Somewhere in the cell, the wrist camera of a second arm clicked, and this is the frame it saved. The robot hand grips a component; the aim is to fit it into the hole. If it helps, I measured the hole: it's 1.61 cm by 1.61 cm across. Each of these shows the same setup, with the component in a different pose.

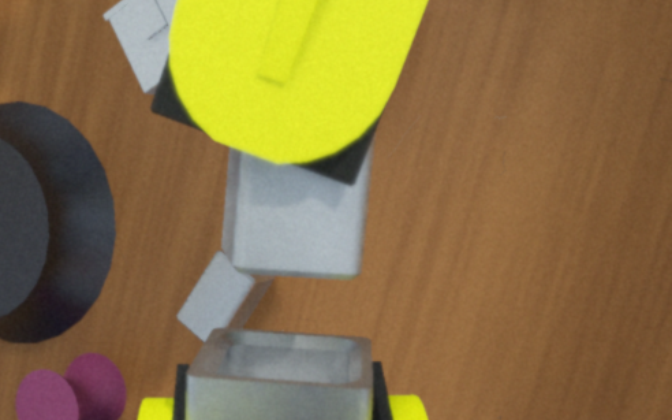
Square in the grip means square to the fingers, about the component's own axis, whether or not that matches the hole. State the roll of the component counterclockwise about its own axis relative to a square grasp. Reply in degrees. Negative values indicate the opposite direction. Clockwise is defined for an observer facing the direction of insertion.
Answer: 14
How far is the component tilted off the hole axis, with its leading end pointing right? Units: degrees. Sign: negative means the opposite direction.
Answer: -3
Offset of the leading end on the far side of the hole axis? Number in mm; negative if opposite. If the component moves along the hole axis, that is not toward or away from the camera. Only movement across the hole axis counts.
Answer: -1.9
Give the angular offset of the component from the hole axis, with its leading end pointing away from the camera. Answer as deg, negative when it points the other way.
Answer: -2

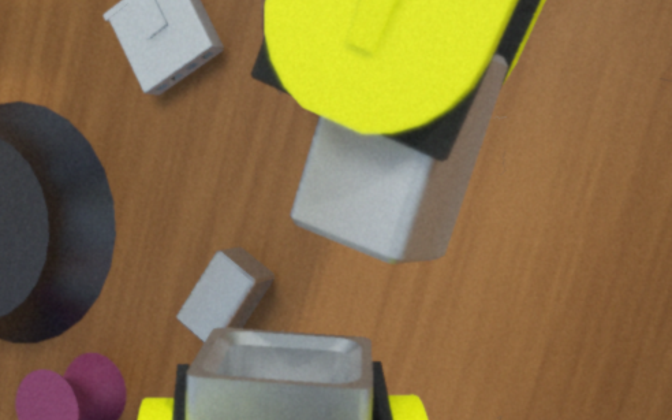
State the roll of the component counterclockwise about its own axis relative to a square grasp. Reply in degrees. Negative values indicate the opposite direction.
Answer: -13
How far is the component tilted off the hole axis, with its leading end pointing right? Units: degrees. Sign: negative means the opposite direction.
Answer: -14
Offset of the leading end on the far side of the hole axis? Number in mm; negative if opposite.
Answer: -1.3
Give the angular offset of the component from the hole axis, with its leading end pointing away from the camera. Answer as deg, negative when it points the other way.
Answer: 1
